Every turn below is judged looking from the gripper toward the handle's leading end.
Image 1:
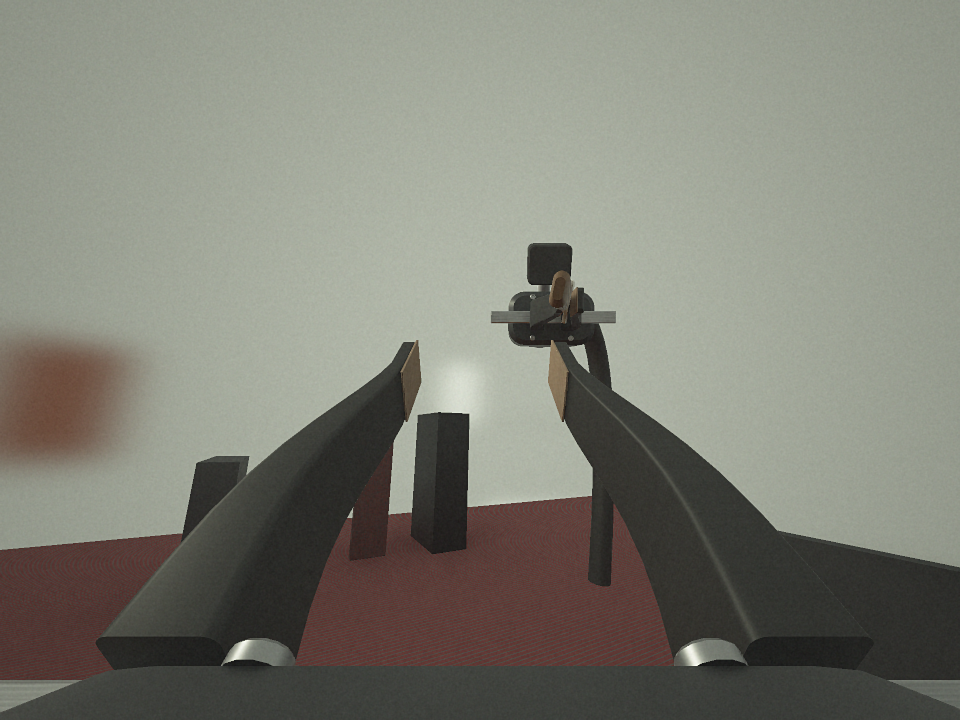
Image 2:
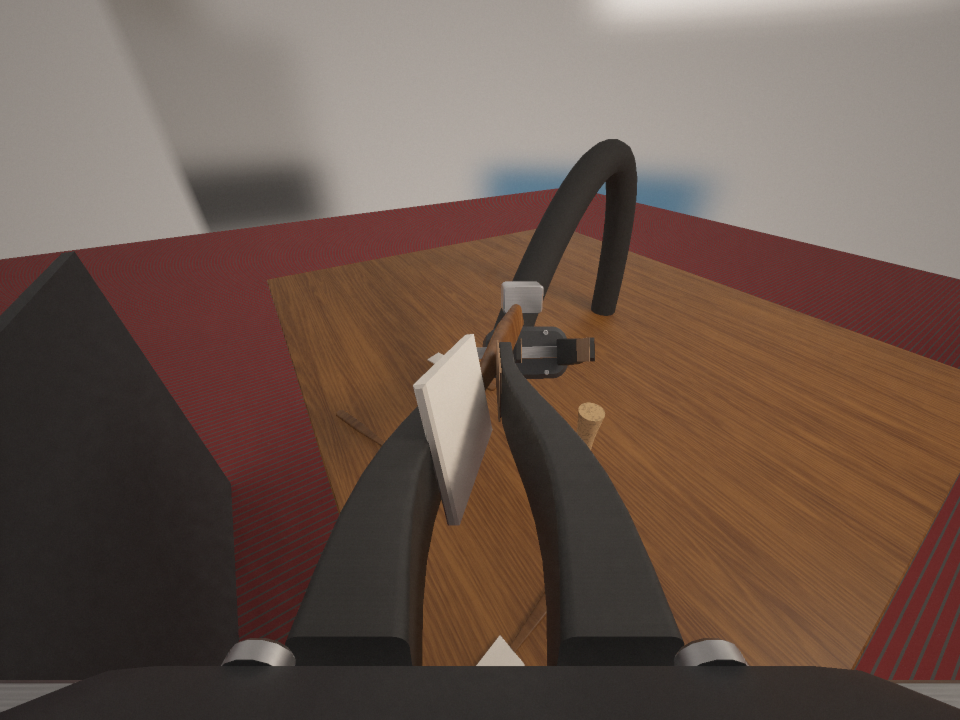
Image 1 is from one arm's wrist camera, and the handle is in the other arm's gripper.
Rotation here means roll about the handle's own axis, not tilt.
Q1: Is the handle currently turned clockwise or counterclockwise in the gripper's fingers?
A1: counterclockwise
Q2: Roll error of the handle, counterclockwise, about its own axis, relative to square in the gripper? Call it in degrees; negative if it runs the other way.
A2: 11
